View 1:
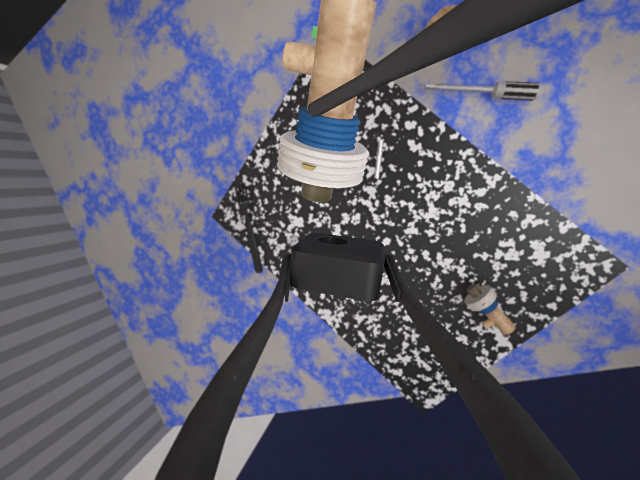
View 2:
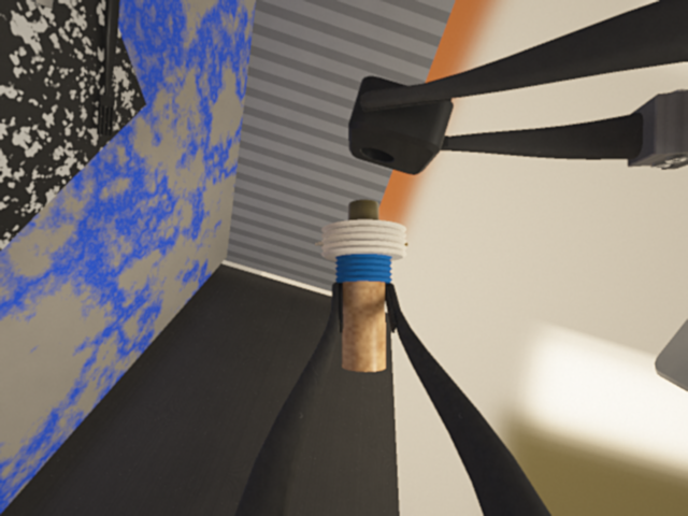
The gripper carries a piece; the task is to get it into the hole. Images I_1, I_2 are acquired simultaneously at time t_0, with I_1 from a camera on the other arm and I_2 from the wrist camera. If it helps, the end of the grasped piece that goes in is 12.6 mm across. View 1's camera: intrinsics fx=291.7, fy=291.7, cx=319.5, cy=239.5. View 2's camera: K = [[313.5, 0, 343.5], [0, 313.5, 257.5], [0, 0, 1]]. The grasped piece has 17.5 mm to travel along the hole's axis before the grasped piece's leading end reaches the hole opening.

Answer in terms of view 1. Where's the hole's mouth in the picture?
(332, 240)

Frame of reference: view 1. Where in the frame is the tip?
(316, 195)

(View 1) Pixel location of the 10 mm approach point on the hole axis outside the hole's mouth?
(335, 216)

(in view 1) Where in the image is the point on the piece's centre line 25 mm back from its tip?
(326, 133)

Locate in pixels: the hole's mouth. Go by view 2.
(377, 155)

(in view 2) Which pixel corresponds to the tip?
(363, 204)

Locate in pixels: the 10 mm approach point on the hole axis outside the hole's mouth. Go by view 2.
(369, 181)

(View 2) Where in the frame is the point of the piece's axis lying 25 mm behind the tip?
(363, 265)

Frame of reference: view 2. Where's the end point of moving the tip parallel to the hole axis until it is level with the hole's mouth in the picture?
(376, 162)

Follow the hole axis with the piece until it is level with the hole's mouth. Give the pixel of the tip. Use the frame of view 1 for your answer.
(312, 237)

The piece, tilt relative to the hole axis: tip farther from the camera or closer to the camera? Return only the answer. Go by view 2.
Farther

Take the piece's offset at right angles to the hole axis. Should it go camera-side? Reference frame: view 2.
Yes.

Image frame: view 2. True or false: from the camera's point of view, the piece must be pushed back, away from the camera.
False

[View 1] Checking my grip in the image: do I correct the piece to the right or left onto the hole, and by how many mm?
Right, 8.6 mm

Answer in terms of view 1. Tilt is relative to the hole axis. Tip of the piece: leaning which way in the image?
Left

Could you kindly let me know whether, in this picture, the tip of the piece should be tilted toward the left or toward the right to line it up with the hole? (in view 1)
The tip should be tilted toward the right.
